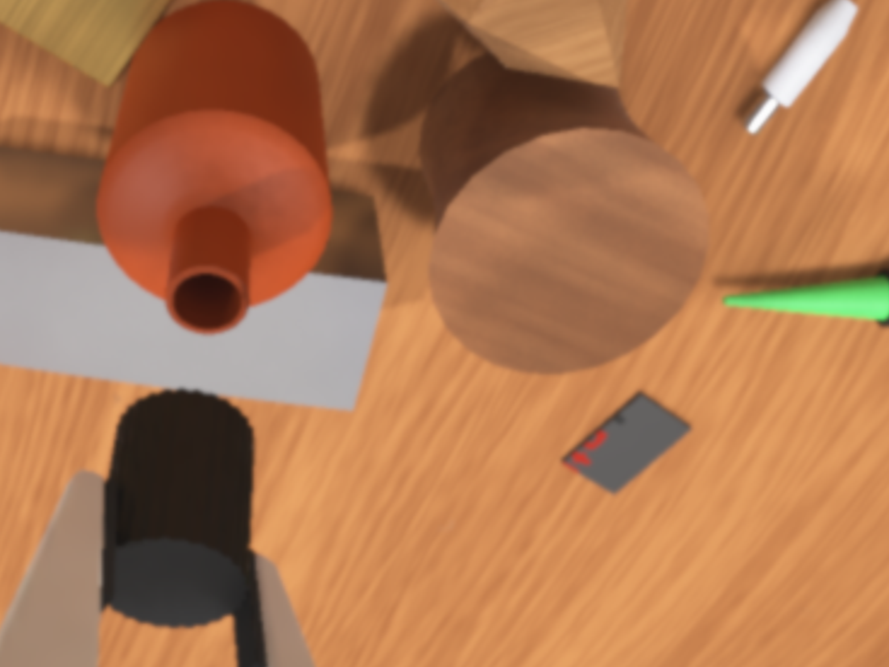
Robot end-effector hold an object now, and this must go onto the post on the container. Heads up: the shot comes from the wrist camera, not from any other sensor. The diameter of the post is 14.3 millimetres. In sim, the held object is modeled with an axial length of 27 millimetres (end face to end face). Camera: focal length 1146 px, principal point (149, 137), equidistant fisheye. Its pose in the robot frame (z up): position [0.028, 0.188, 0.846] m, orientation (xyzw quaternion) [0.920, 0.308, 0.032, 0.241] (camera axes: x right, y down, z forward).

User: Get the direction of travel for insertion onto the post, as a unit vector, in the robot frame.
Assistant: [0.00, 0.00, -1.00]
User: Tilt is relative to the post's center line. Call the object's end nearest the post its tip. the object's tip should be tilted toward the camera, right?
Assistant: no
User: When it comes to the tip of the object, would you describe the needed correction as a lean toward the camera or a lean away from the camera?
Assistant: Away
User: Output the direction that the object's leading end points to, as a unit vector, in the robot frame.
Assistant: [-0.04, 0.07, -1.00]
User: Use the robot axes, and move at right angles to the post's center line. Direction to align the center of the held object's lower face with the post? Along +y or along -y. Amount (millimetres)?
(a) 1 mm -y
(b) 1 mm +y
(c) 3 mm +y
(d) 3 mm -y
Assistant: c
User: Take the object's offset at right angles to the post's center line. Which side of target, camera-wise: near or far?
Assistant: Far.
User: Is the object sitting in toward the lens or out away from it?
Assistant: out
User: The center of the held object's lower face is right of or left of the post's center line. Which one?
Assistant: left
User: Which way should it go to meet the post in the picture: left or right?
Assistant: Right
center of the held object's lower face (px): (185, 437)
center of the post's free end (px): (207, 301)
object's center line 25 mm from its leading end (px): (170, 573)
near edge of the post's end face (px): (210, 266)
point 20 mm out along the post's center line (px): (200, 377)
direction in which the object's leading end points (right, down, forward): [0.10, -0.53, 0.84]
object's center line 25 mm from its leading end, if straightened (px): (172, 564)
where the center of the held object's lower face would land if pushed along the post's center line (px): (197, 311)
